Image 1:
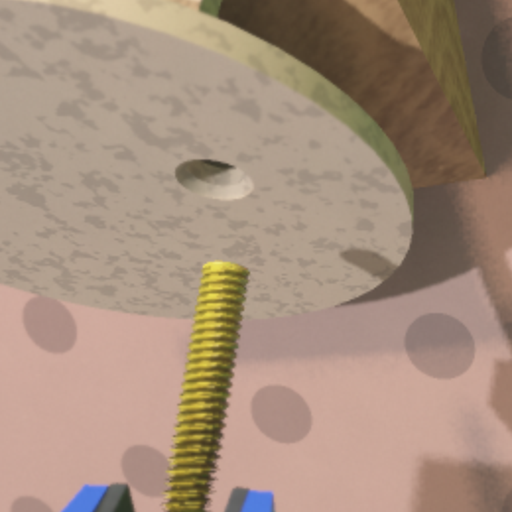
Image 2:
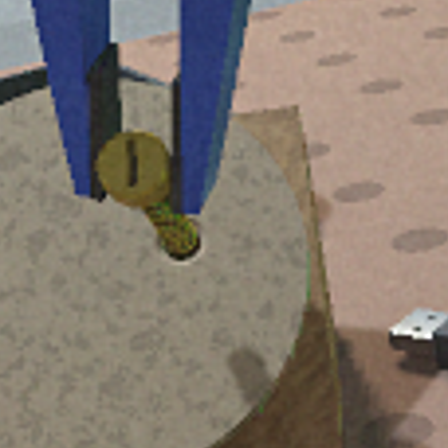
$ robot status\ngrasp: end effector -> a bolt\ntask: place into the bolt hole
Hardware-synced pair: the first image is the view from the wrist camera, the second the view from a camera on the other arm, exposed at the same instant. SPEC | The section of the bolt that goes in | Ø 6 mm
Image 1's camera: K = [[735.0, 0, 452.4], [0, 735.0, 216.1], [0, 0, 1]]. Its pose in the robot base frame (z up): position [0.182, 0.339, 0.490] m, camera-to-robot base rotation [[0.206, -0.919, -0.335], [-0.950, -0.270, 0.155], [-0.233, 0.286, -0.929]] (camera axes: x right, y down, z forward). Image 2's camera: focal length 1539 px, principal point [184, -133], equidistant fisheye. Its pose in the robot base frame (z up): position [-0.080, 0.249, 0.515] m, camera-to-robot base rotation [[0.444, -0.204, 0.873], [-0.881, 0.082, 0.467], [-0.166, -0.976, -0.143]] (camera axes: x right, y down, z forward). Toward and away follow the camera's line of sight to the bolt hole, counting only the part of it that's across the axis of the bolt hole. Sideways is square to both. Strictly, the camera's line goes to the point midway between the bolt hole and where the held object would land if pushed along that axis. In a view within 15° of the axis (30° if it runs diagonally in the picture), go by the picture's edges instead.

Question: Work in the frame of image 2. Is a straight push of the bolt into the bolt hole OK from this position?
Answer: No. Tilt the bolt's tail end 3° right and 5° away from the camera, pivoting on its leading end. Shift the bolt 4.4 mm away from the camera. Then push it straight in.
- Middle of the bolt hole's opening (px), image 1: [214, 180]
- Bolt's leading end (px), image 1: [226, 268]
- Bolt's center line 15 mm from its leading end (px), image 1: [206, 388]
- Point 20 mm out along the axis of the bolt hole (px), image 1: [181, 326]
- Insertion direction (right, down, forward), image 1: [0.03, -0.87, 0.49]
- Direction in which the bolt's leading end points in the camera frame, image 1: [0.04, -0.92, 0.40]
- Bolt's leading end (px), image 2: [181, 238]
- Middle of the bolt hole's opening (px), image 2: [181, 240]
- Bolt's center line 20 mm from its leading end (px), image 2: [158, 203]
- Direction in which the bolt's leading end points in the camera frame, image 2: [0.18, 0.50, 0.84]
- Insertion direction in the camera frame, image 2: [0.16, 0.59, 0.80]
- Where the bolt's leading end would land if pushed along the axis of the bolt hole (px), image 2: [190, 260]
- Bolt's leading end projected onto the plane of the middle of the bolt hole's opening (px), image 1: [241, 195]

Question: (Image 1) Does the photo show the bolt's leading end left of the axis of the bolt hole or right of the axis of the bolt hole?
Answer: Right

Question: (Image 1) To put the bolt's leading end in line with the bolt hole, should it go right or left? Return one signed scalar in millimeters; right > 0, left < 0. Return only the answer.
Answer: -3.7
